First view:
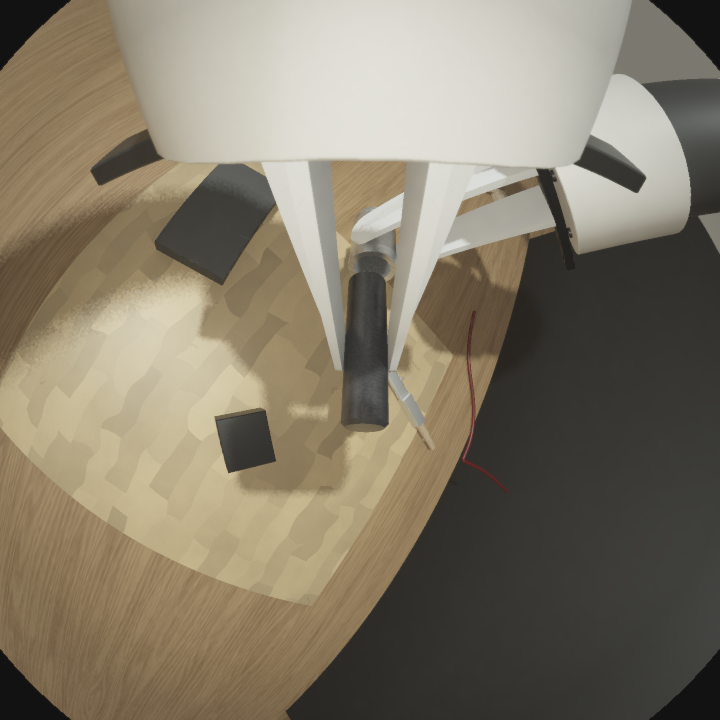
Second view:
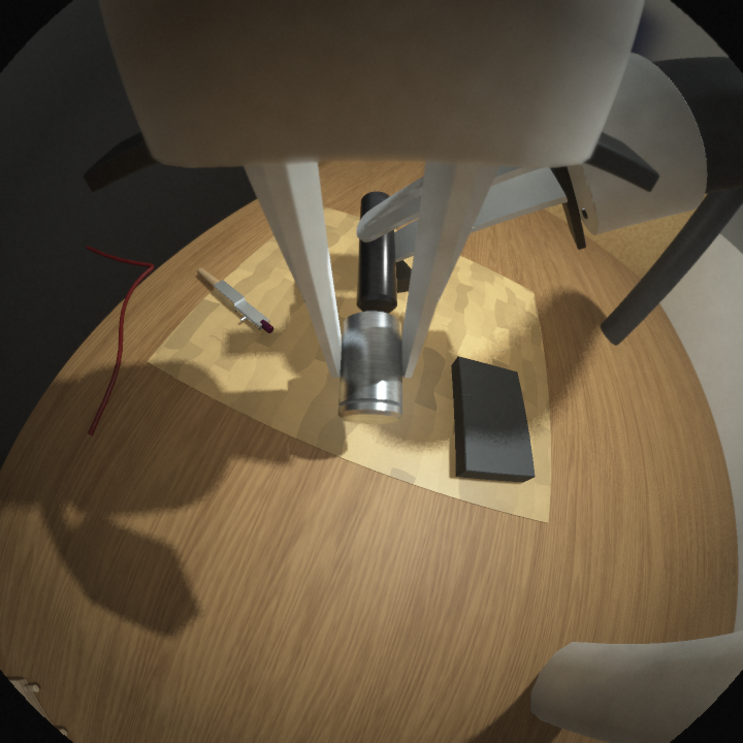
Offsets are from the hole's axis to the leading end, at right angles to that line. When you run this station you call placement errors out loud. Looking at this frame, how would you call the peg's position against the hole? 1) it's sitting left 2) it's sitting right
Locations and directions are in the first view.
1
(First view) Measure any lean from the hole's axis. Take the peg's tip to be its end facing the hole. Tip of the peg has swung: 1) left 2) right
1
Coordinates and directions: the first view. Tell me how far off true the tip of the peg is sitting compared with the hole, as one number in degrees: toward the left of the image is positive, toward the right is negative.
2°
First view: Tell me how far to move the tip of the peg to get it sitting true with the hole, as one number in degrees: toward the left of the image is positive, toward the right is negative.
-2°
